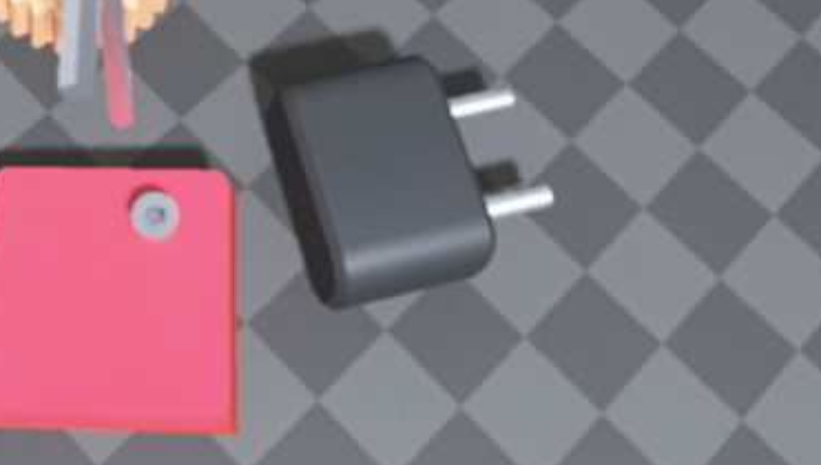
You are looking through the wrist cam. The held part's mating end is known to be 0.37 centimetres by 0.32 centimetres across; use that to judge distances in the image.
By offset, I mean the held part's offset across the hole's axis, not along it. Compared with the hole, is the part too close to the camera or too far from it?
Too far

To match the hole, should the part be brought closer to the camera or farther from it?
Closer

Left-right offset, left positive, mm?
3.9 mm

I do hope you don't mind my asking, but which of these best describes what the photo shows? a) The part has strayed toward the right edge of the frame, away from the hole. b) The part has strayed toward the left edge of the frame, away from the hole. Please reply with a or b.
b

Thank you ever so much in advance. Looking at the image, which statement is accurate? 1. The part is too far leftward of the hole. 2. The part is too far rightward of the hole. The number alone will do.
1
